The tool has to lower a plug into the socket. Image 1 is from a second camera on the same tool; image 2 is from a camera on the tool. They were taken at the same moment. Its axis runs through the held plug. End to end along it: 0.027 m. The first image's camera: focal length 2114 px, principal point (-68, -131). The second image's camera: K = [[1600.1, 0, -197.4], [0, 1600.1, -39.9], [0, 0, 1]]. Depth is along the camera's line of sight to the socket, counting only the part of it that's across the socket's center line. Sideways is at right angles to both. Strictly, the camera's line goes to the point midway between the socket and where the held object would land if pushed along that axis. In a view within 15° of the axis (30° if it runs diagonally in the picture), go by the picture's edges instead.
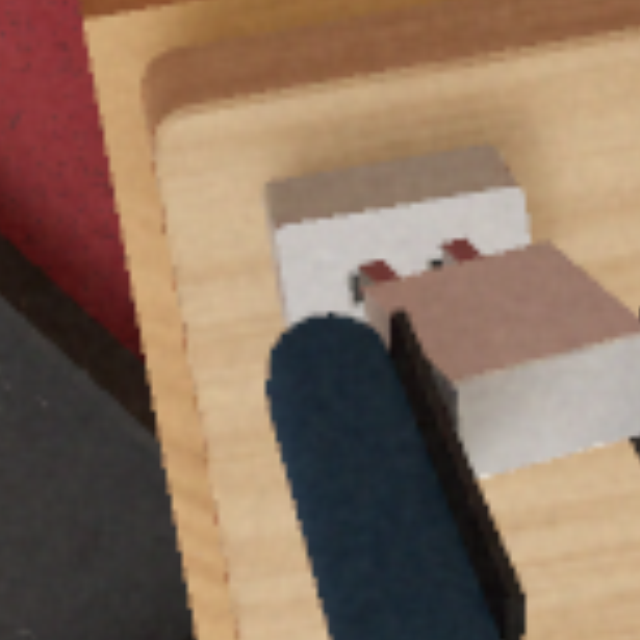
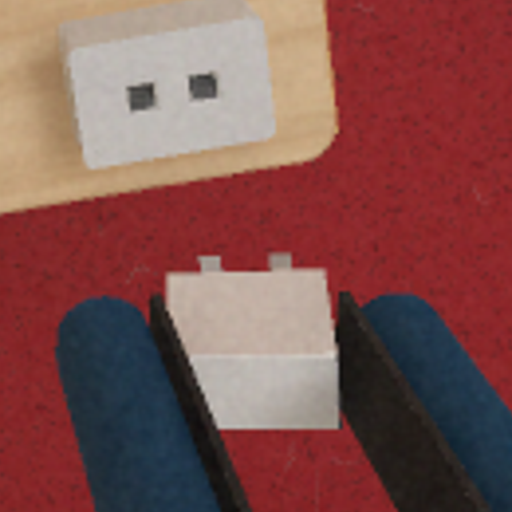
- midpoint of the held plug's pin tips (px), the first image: (412, 263)
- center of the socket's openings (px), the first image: (408, 281)
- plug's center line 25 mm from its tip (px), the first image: (546, 395)
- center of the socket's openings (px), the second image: (172, 93)
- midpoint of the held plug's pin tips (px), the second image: (245, 264)
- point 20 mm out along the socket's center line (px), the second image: (209, 156)
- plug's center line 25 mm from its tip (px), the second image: (252, 383)
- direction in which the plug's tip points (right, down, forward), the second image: [0.22, -0.32, 0.92]
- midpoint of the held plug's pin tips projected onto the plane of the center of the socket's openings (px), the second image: (203, 187)
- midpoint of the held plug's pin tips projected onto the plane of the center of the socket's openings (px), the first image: (367, 162)
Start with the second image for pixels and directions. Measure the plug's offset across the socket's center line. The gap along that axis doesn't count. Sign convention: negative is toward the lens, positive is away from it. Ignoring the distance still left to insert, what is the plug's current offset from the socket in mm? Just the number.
14
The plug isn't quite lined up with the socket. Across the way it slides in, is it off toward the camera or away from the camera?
away
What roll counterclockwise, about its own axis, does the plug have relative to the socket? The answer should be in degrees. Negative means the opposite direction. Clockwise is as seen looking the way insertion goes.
-2
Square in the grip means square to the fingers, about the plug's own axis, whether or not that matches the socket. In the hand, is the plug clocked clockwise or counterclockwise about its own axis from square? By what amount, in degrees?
counterclockwise, 8 degrees
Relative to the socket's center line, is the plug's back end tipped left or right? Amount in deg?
left, 12 degrees
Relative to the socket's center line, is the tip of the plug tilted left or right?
right
